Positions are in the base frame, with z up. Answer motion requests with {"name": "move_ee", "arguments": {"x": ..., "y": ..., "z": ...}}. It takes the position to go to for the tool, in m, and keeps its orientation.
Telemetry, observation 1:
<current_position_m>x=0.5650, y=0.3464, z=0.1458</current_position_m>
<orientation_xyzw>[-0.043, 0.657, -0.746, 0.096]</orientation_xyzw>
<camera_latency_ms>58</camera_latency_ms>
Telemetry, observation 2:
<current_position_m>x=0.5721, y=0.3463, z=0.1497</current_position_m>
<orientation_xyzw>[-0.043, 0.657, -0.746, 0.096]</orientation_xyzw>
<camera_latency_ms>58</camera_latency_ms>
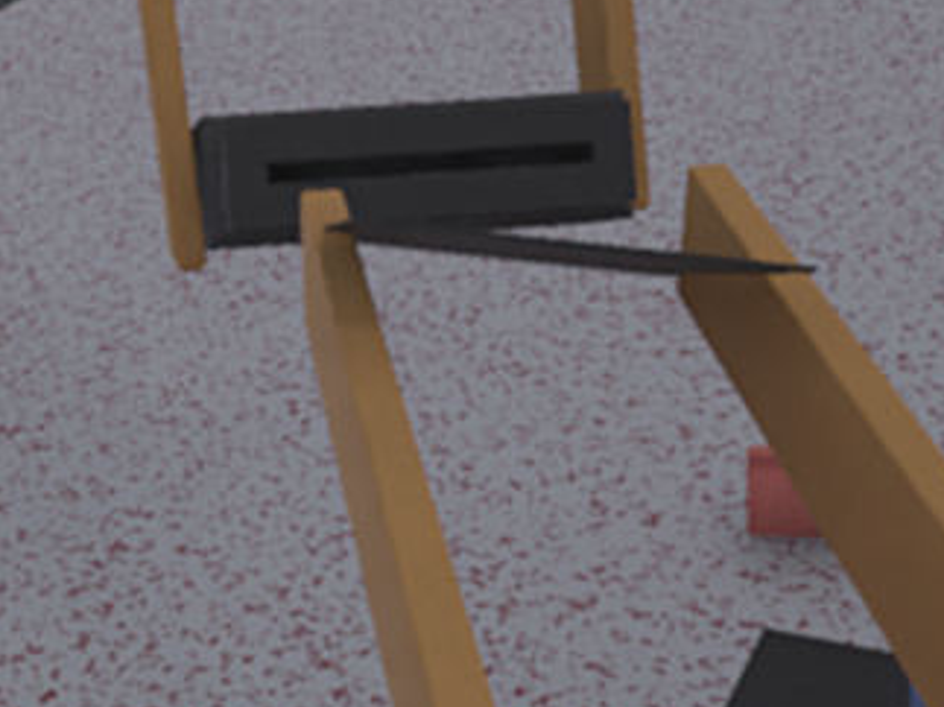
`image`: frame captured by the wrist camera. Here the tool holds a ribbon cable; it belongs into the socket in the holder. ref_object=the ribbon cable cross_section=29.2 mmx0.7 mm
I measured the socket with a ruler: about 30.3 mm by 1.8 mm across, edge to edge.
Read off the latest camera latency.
58 ms
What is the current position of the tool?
x=0.5721, y=0.3463, z=0.1497
